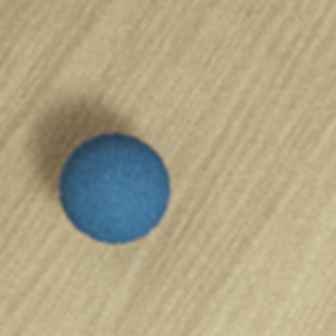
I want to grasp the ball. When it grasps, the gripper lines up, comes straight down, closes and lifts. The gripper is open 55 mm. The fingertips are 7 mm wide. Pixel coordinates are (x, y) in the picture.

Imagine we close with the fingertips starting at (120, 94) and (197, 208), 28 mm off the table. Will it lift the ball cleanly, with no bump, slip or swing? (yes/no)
no
